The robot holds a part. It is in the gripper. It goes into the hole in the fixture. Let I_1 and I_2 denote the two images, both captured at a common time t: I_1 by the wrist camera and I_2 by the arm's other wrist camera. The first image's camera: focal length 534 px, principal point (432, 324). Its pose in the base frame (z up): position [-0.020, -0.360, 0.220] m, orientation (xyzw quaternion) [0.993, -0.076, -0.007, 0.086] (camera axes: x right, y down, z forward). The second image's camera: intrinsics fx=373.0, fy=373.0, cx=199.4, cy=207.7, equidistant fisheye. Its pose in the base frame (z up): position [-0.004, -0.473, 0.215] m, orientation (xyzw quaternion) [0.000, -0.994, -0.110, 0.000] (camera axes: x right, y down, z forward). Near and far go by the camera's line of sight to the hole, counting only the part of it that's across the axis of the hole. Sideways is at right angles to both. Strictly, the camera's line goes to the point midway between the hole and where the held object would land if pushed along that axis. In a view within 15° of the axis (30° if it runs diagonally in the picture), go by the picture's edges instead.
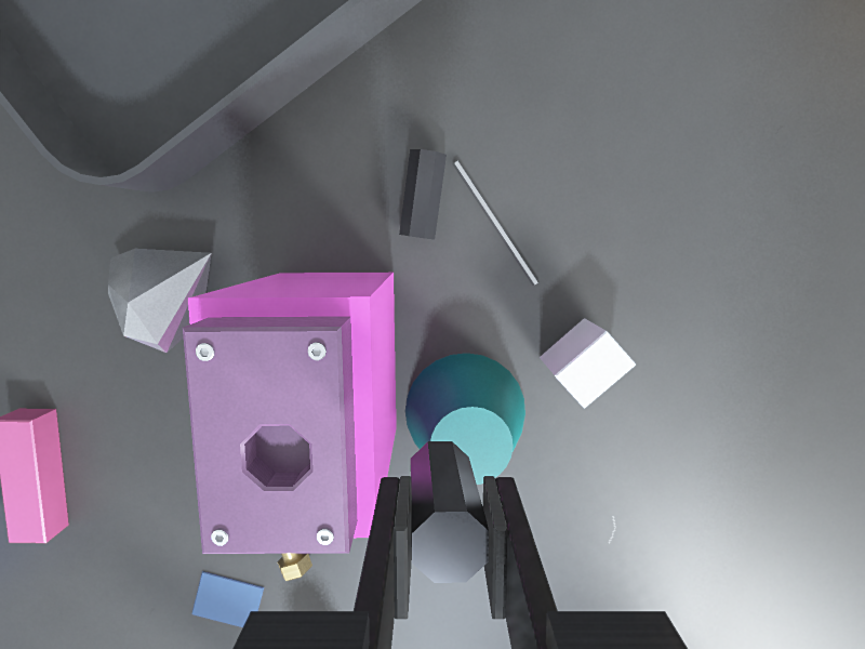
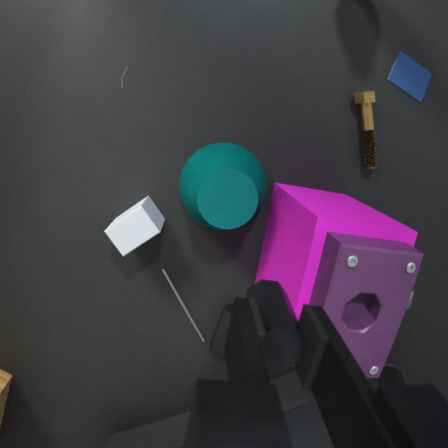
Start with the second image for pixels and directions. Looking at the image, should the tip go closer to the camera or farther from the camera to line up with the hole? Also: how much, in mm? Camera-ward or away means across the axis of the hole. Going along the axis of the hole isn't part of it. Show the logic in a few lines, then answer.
The second image: tip at (265, 298), hole at (362, 313)
The first image: tip at (439, 469), hole at (276, 457)
Let g be the gap along the axis, d the offset away from the second image's camera, and s the offset to the right in the second image
s ≈ -26.8 mm
In the second image it looks -25.0 mm out along the axis: 0.61 g + 0.78 d + 0.12 s = -25.0
In the first image it looks 33.4 mm across the axis (right is positive): -0.98 d - 0.21 s = 33.4
Solving: g = 0.5 mm, d = -28.3 mm
Answer: 28.3 mm farther
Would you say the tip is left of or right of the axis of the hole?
left
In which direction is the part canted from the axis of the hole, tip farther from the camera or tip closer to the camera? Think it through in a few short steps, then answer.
Tip at (265, 298)
30 mm back along its center line: (278, 345)
If it were straight, that would be at (283, 346)
The difference has a component of 2.9 px closer to the camera
At about 2.93 px/mm, that's 2.9 / 2.93 = 1.0 mm
Its rear end leans asin(1.0 / 30) = 2° that way, so its tip points farther from the camera
Answer: farther
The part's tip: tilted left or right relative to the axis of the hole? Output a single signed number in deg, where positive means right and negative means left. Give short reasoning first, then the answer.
Tip at (265, 298)
30 mm back along its center line: (278, 345)
If it were straight, that would be at (283, 346)
The difference has a component of 3.7 px left
At about 3.64 px/mm, that's 3.7 / 3.64 = 1.0 mm
Its rear end leans asin(1.0 / 30) = 2° that way, so its tip points right
Answer: 2
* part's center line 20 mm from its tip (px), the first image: (445, 512)
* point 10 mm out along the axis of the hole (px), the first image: (263, 476)
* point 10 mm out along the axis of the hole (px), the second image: (372, 326)
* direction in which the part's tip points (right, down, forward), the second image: [0.05, -0.21, 0.98]
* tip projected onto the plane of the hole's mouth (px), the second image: (265, 298)
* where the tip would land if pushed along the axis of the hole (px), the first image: (439, 468)
